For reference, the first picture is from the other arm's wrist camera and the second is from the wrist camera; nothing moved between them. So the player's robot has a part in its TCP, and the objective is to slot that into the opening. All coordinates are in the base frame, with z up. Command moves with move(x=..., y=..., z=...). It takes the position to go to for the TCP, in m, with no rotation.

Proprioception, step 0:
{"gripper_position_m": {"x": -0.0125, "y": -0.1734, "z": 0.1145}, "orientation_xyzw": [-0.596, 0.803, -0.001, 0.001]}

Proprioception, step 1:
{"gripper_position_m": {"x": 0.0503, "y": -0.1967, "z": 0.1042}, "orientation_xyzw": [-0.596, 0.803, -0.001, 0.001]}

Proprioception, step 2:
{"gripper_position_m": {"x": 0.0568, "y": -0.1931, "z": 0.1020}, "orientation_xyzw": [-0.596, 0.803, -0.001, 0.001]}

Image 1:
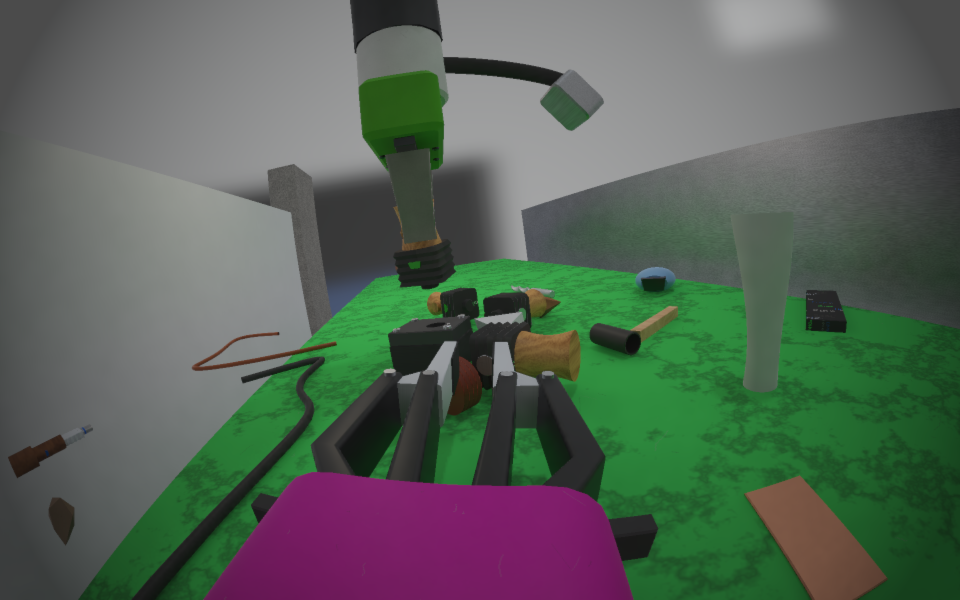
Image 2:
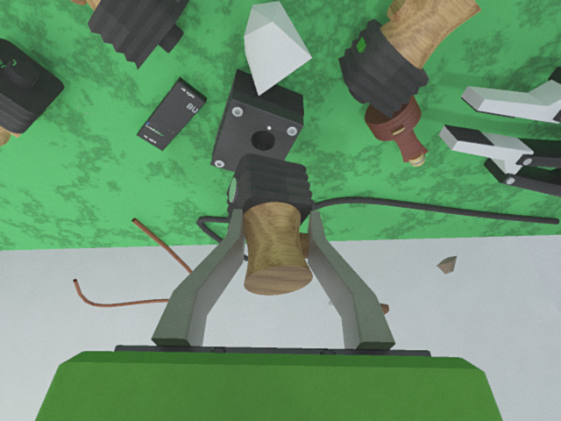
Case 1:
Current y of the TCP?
-0.1931
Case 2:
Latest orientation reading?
[-0.596, 0.803, -0.001, 0.001]
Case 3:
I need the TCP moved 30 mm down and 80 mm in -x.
move(x=-0.0232, y=-0.1931, z=0.0720)
